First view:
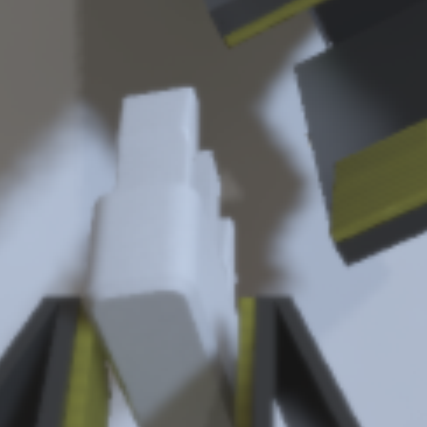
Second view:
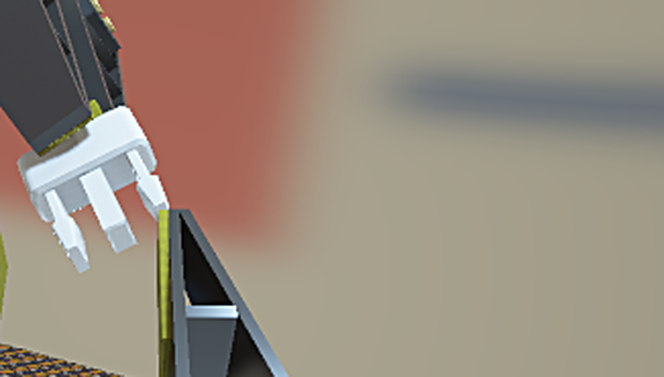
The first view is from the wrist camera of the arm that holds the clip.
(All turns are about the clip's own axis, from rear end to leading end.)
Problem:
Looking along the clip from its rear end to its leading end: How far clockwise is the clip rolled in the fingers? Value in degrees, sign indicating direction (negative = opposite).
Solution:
-11
